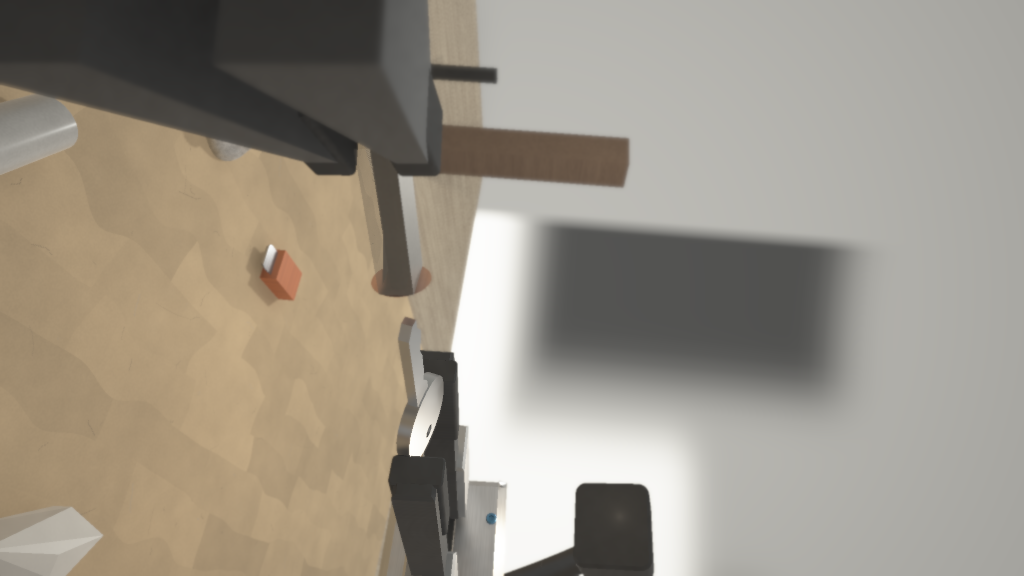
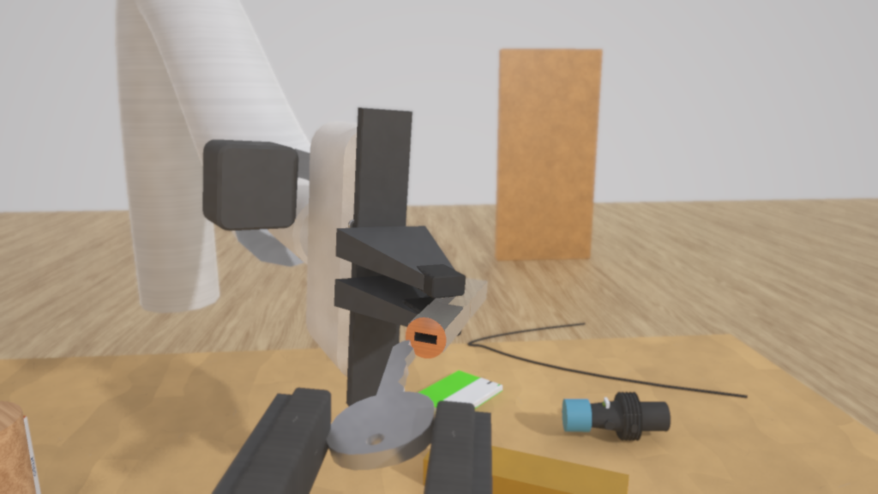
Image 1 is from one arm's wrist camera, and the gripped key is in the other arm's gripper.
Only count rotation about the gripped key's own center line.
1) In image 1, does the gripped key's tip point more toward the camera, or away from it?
toward

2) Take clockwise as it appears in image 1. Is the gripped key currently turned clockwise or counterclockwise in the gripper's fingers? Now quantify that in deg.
15° clockwise

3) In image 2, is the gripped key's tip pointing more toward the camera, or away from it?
away

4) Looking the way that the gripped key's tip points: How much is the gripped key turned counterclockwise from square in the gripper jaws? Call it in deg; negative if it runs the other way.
15
